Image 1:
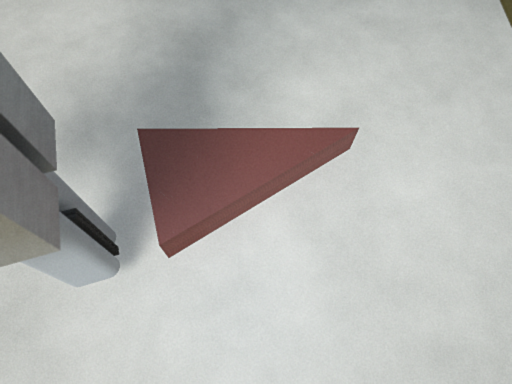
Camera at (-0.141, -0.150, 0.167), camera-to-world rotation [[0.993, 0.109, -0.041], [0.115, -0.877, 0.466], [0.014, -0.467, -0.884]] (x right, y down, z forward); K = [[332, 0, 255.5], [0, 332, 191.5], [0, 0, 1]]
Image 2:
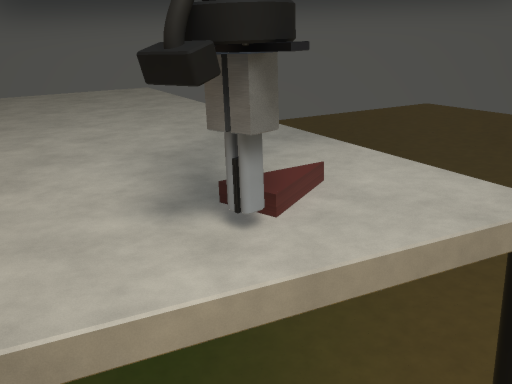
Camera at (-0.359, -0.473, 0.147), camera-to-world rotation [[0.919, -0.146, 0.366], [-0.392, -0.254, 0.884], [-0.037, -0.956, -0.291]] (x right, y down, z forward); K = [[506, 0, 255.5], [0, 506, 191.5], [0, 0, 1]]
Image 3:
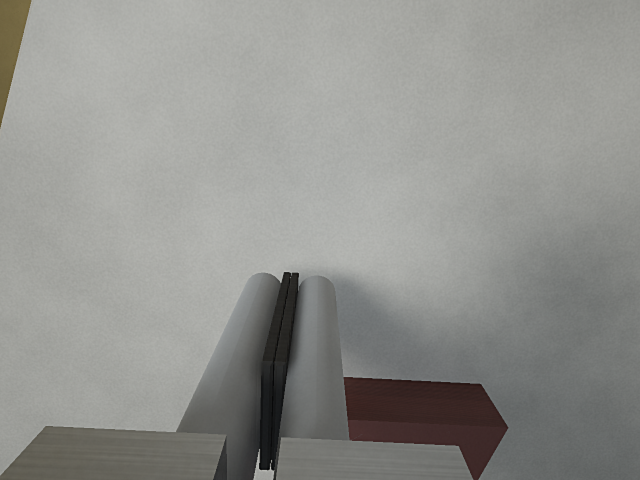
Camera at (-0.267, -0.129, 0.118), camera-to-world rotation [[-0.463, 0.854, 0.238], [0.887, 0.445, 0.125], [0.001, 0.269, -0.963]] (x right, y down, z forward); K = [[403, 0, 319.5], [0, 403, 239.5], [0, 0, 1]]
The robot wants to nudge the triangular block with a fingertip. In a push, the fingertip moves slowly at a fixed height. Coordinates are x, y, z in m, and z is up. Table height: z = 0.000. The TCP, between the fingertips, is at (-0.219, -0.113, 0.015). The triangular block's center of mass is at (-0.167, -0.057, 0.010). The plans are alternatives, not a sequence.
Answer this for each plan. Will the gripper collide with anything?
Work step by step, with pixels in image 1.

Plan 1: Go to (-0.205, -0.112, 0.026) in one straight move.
Path of the gripper's tip: (94, 257) to (115, 250)
Height above the table: 0.015 m to 0.026 m
Nothing is in the way.
Answer: No.

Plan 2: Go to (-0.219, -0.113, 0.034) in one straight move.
Path of the gripper's tip: (94, 257) to (75, 244)
Height above the table: 0.015 m to 0.034 m
Nothing is in the way.
Answer: No.
